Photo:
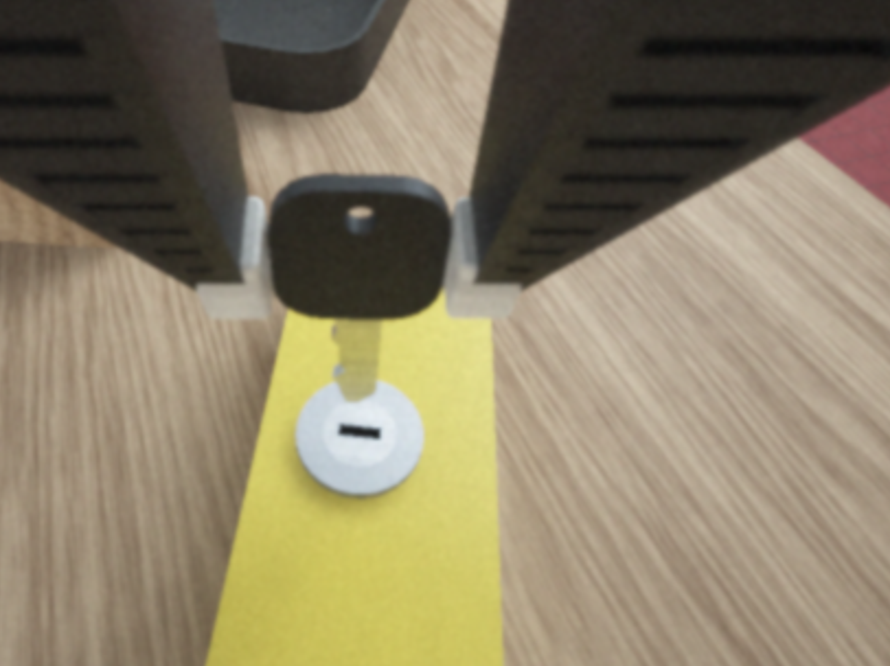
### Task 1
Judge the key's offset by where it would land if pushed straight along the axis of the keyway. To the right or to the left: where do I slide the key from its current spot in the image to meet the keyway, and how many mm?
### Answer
To the right, 2 mm
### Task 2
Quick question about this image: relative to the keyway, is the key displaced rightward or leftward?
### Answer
It's displaced leftward.
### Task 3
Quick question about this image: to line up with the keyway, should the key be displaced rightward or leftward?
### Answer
It should be displaced rightward.
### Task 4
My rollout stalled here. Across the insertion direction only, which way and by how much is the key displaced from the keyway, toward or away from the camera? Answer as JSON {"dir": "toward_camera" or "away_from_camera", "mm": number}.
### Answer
{"dir": "toward_camera", "mm": 1}
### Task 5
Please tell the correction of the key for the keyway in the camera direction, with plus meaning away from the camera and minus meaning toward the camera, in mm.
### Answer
+1 mm
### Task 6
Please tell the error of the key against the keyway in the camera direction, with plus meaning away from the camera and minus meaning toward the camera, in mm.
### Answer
-1 mm
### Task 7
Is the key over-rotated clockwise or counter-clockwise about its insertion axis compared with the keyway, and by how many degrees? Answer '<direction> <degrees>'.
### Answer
counter-clockwise 6.5
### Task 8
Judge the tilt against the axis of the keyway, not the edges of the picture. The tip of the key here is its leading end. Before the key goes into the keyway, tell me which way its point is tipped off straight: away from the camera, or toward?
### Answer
Toward
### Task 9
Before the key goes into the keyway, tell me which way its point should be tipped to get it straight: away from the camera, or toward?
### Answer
Away
